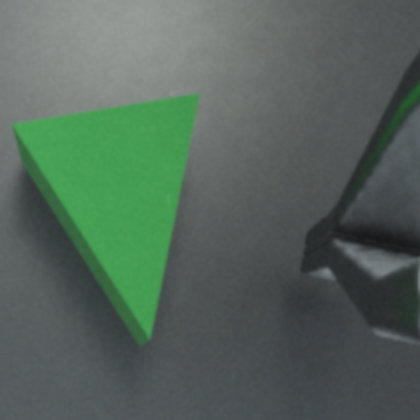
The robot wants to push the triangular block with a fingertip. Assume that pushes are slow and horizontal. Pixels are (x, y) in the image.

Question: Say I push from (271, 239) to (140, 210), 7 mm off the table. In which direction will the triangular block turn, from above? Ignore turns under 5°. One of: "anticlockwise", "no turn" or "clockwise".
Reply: no turn
